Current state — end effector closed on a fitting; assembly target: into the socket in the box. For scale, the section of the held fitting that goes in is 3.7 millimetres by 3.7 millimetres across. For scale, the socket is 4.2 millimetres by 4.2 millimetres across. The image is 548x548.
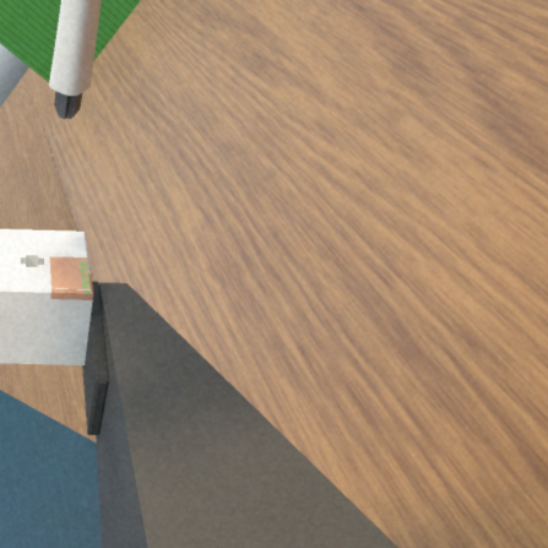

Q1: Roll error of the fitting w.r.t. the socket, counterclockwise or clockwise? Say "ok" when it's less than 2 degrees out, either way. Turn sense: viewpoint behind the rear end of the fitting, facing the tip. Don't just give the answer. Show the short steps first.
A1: Across its tip, its midline runs from x=59, y=112 to x=72, y=118
Matched to the socket, that would run from x=58, y=114 to x=73, y=115
So it's rolled about 35° clockwise
Answer: clockwise
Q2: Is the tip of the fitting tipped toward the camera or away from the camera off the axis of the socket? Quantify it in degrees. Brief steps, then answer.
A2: Tip at x=65, y=115
10 mm back along its center line: x=74, y=50
If it were straight, that would be at x=71, y=46
The difference has a component of 3.0 px toward the camera
At about 2.22 px/mm, that's 3.0 / 2.22 = 1.4 mm
Its rear end leans asin(1.4 / 10) = 8° that way, so its tip points away from the camera
Answer: away, 8 degrees
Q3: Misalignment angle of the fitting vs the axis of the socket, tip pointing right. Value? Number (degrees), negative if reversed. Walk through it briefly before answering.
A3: Tip at x=65, y=115
10 mm back along its center line: x=74, y=50
If it were straight, that would be at x=71, y=46
The difference has a component of 3.3 px right
At about 6.86 px/mm, that's 3.3 / 6.86 = 0.5 mm
Its rear end leans asin(0.5 / 10) = 3° that way, so its tip points left
Answer: -3
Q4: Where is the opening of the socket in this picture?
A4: x=32, y=261
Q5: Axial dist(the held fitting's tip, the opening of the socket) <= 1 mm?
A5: no
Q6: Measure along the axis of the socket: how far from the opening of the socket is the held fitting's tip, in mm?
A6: 26.0 mm
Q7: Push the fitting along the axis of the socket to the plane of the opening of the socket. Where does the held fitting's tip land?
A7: x=54, y=262
